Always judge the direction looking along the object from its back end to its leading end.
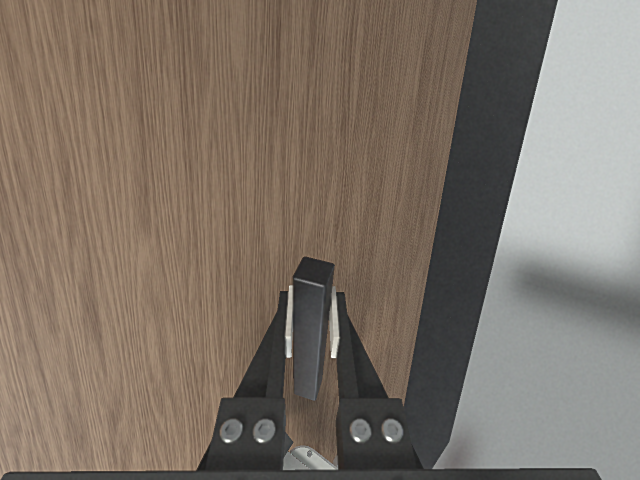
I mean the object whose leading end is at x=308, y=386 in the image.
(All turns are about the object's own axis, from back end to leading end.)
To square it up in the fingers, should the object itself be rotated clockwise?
no
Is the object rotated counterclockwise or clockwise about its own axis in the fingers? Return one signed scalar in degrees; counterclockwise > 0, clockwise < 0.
-18.0
